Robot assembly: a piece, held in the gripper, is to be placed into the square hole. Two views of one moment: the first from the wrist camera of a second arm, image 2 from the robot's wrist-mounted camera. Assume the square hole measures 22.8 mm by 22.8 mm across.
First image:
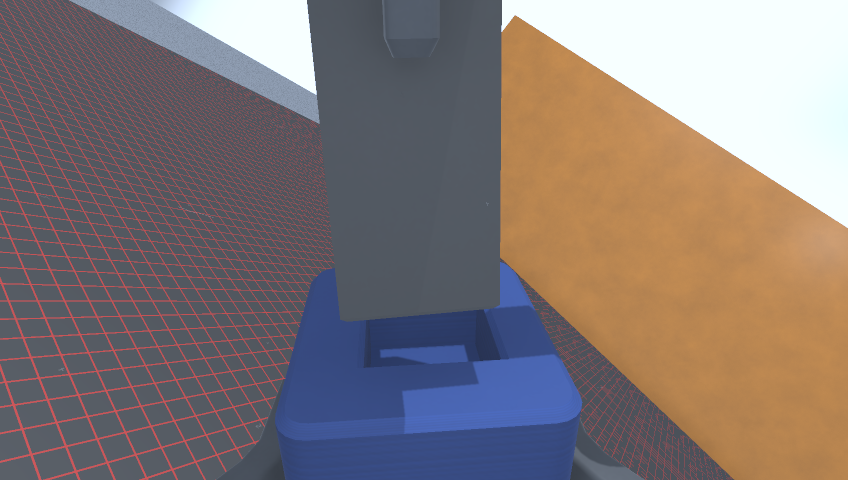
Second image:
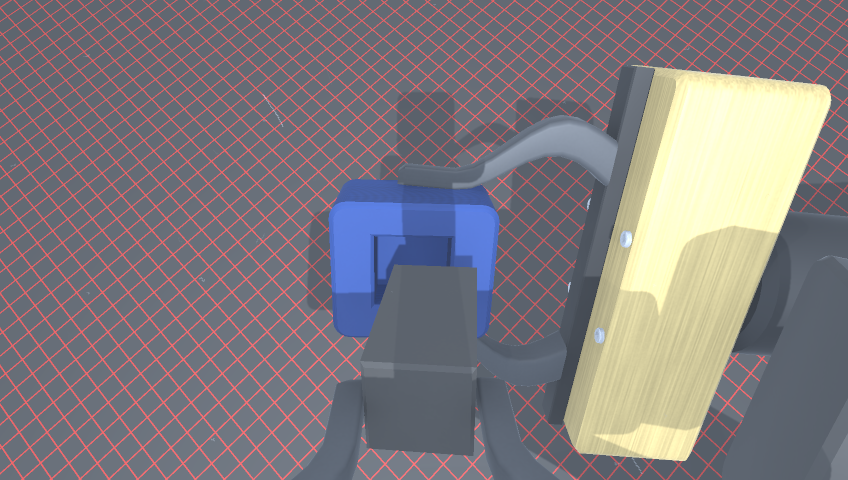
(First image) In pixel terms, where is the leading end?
(413, 286)
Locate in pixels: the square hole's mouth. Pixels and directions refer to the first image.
(427, 320)
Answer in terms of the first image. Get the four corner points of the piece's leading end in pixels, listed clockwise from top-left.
(350, 268), (464, 259), (492, 308), (347, 321)
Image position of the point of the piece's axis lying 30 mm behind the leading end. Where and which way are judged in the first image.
(403, 93)
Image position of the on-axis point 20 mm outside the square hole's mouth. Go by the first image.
(426, 220)
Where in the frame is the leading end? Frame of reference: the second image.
(435, 300)
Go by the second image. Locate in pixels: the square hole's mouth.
(412, 273)
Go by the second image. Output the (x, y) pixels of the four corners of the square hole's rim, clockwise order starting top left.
(373, 237), (452, 239), (448, 307), (374, 306)
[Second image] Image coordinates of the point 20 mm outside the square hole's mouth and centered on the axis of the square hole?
(411, 307)
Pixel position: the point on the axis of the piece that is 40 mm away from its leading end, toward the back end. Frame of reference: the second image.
(420, 399)
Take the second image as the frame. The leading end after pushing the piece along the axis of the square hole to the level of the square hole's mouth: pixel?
(434, 282)
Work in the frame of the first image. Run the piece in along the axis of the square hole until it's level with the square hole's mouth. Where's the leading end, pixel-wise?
(415, 343)
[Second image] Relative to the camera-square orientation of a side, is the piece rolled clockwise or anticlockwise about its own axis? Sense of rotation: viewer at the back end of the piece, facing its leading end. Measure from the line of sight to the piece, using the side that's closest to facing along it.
anticlockwise
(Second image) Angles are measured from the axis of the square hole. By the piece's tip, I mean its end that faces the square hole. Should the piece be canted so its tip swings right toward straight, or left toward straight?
Left
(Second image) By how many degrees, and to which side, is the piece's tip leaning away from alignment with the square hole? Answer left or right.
7 degrees, right
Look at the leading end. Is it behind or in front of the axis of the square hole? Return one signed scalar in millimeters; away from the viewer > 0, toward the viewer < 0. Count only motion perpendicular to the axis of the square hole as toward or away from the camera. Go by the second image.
3
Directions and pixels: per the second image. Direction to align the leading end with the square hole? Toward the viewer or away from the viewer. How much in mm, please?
toward, 3 mm
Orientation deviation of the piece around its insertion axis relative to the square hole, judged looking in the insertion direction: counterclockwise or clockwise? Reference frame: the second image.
counterclockwise
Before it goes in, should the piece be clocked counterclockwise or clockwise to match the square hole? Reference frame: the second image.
clockwise
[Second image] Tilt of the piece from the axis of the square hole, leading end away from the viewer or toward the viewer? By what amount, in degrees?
toward, 1 degree
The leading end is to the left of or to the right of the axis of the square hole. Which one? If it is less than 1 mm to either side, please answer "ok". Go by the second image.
right
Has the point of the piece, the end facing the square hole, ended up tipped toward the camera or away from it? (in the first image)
Toward the camera
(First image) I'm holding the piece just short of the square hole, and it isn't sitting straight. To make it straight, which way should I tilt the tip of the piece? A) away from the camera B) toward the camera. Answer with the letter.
A
